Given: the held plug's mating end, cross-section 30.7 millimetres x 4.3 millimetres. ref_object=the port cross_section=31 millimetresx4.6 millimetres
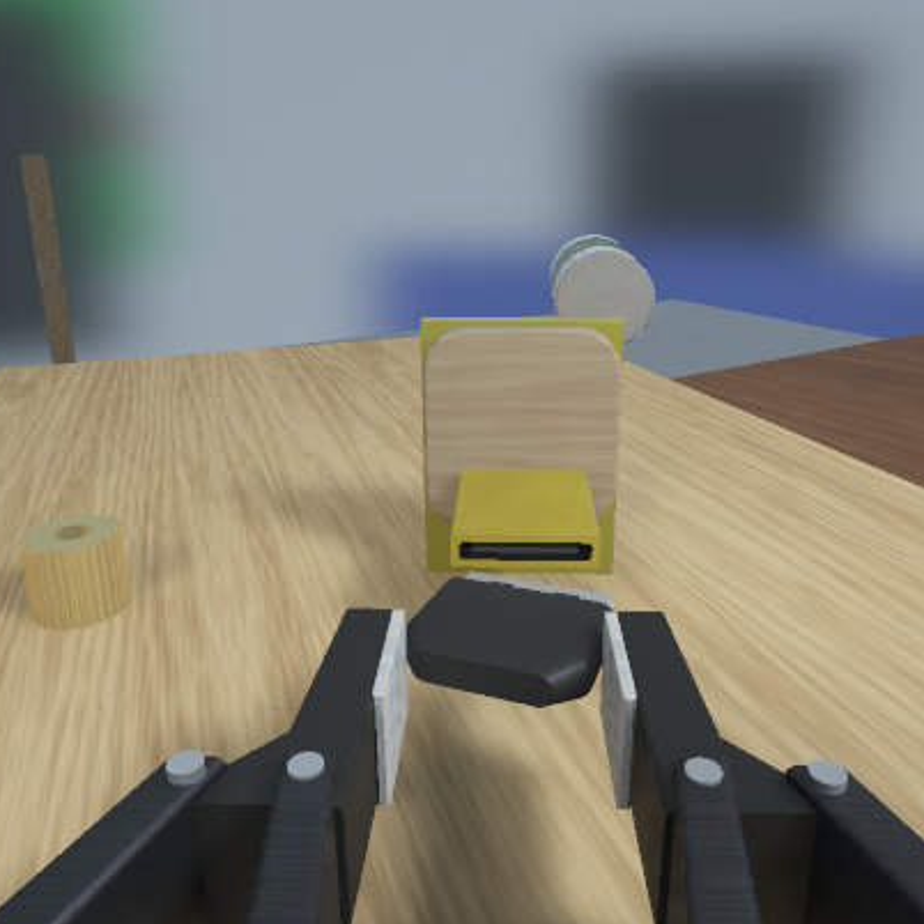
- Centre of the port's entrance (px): x=525, y=551
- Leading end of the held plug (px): x=538, y=592
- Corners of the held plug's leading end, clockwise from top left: x=467, y=570, x=614, y=595, x=613, y=615, x=467, y=589
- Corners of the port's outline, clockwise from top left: x=458, y=541, x=592, y=543, x=592, y=561, x=458, y=559
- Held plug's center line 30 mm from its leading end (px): x=485, y=669
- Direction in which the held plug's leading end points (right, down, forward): [0.35, -0.25, 0.90]
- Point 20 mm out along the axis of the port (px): x=527, y=594
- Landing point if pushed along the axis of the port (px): x=534, y=537
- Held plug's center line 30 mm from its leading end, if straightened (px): x=544, y=680
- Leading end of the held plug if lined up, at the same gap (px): x=527, y=607

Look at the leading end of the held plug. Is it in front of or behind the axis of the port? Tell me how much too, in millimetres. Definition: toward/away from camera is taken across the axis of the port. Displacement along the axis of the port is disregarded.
In front, 3.5 mm

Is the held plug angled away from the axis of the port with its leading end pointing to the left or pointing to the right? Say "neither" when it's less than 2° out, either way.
Right

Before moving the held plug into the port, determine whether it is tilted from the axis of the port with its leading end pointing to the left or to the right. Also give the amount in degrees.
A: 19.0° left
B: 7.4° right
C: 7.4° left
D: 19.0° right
D

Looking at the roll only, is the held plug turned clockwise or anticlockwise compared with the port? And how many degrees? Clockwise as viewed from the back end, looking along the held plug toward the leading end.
0.0°

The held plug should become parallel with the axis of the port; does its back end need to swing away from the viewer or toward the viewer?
Away

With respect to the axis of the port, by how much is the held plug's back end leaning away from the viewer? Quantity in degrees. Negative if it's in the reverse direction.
-2.9
